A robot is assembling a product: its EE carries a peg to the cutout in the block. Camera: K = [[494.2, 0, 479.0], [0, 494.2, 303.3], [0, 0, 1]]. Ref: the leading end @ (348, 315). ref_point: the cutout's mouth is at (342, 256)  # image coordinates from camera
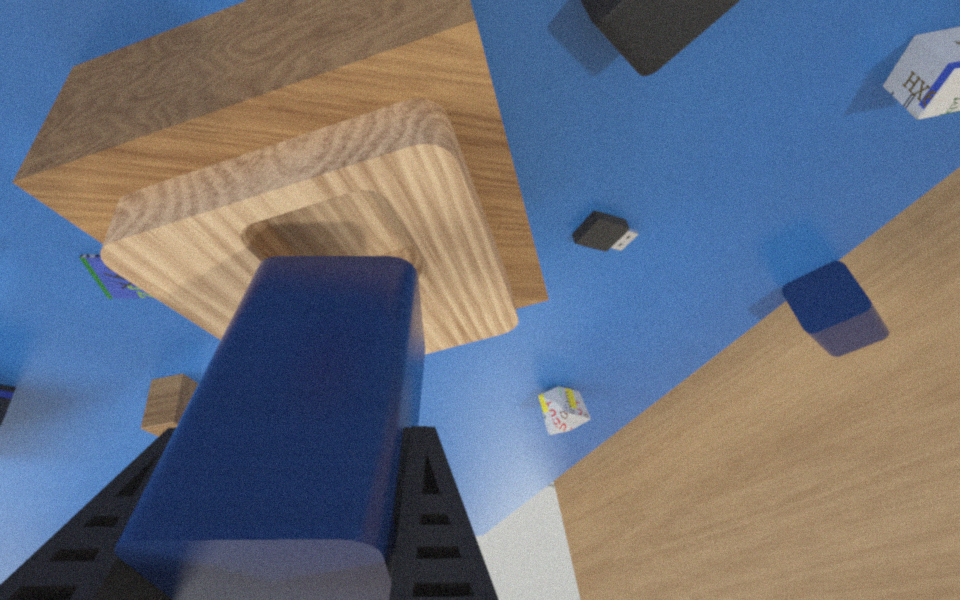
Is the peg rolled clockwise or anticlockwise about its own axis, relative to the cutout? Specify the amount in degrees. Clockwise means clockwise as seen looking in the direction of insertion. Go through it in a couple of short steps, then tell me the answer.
Across its leading end, its midline runs from (273, 315) to (422, 315)
Matched to the cutout, that would run from (282, 329) to (417, 299)
So it's rolled about 16° clockwise
Answer: Clockwise, 16°

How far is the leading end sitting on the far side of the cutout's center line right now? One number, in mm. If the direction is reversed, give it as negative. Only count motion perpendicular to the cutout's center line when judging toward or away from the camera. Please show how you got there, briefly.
Leading end at (348, 315), cutout at (342, 256)
Gap along the axis ≈ 19.8 mm
Pushed straight in, it lands at (347, 257)
Its miss has a component of 1.7 px further from the camera
Scale that way ≈ 2.22 px/mm
Offset = 1.7 / 2.22 = 0.8 mm
Answer: +0.8

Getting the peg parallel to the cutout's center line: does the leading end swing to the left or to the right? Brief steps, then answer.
Leading end at (348, 315)
50 mm back along its center line: (300, 495)
If it were straight, that would be at (349, 512)
The difference has a component of 47.7 px to the left
At about 5.18 px/mm, that's 47.7 / 5.18 = 9.2 mm
Its rear end leans asin(9.2 / 50) = 11° that way, so its leading end points to the right
Answer: Left

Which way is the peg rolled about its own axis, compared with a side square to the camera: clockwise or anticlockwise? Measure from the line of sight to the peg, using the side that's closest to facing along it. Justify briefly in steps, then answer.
Across its leading end, its midline runs from (273, 315) to (422, 315)
Square to the camera, that would run from (271, 296) to (419, 332)
So it's rolled about 20° anticlockwise
Answer: Anticlockwise

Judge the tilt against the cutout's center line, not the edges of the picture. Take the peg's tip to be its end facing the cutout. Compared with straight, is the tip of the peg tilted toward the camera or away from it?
The tip is tilted 12° away from the camera.

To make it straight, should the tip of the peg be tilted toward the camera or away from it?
The tip should be tilted 12° toward the camera.

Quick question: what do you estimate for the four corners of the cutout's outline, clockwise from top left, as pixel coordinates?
(233, 232), (378, 187), (431, 275), (315, 308)

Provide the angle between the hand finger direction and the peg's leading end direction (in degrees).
0°

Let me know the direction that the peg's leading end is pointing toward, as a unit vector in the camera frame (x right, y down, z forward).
[-0.01, -0.68, 0.73]
